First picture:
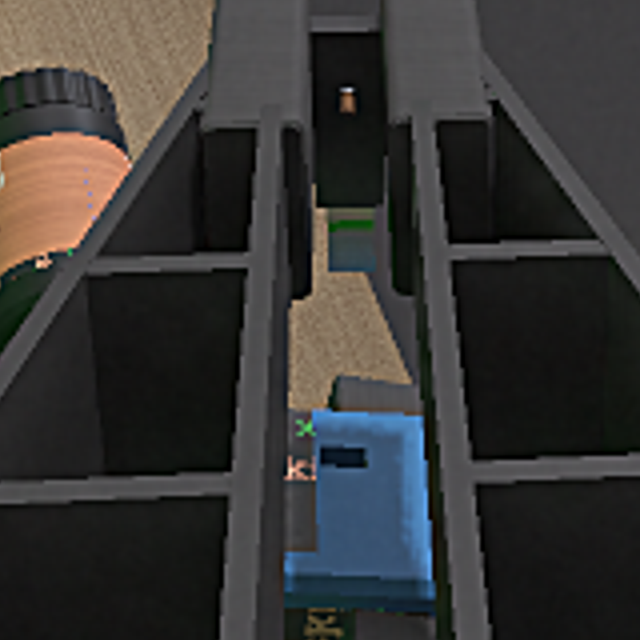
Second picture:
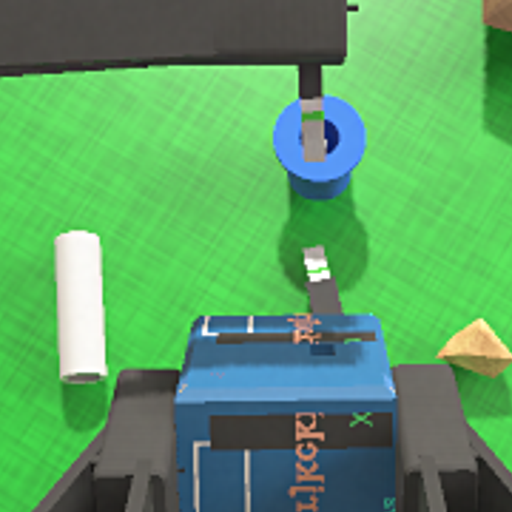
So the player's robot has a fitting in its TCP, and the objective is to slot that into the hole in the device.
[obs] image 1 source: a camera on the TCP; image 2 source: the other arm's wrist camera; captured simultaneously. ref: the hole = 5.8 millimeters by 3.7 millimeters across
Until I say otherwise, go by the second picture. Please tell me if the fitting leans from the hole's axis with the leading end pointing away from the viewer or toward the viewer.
Toward
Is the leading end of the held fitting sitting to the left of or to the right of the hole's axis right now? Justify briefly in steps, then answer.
Leading end at [315, 161], hole at [322, 349]
Gap along the axis ≈ 28.5 mm
Pushed straight in, it lands at [316, 344]
Its miss has a component of 6.0 px to the left
Scale that way ≈ 6.51 px/mm
Offset = 6.0 / 6.51 = 0.9 mm
Answer: Left
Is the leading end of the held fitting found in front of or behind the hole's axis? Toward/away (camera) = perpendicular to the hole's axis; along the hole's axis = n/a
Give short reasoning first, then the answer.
The second picture: leading end at [315, 161], hole at [322, 349]
The first picture: leading end at [351, 264], hole at [343, 457]
Let g be the gap along the axis, d the offset away from the second picture's camera, and s the offset to the right in the second picture
s ≈ -0.9 mm
In the second picture it looks 27.8 mm out along the axis: 0.95 g + 0.32 d = 27.8
In the first picture it looks -2.3 mm across the axis (right is positive): -0.99 d - 0.12 s = -2.3
Solving: g = 28.4 mm, d = 2.4 mm
Answer: Behind
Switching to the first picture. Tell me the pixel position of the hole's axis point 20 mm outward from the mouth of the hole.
[363, 321]
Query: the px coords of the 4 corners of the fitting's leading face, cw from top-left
[328, 256], [374, 254], [375, 271], [328, 273]
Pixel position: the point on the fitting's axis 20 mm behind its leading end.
[348, 116]
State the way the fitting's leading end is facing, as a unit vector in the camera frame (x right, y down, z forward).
[0.00, 0.89, 0.46]
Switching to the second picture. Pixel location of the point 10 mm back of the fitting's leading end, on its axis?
[311, 92]
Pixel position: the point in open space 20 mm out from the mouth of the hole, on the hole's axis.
[321, 221]
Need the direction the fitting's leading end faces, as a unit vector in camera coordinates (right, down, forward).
[0.05, 0.98, 0.19]
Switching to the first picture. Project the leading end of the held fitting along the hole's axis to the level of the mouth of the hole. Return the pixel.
[323, 460]
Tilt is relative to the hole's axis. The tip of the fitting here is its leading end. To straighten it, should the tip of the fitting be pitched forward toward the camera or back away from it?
The tip should be pitched forward toward the camera.
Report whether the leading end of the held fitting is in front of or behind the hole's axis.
In front
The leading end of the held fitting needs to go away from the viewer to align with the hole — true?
Yes
